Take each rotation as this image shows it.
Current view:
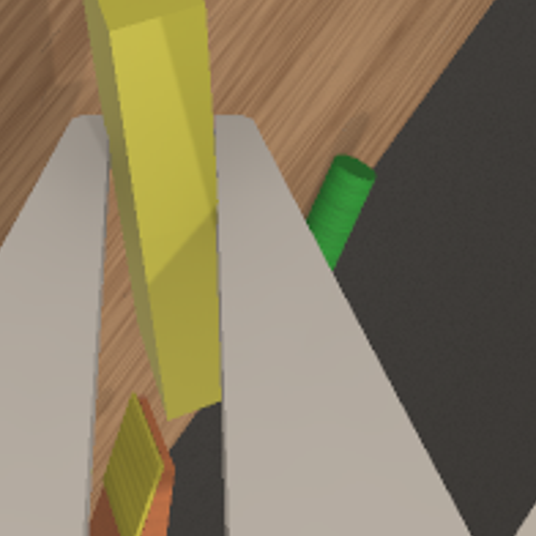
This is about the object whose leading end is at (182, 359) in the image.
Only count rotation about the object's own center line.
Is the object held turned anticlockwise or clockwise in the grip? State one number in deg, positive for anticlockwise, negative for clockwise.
18
